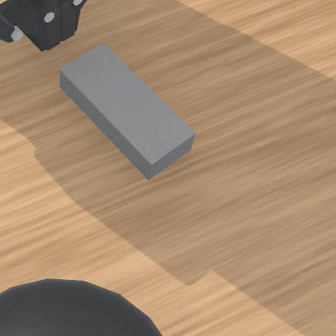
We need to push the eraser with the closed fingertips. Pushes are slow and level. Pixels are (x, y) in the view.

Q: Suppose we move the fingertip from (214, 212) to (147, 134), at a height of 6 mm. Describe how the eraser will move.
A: It slides along with almost no turn.
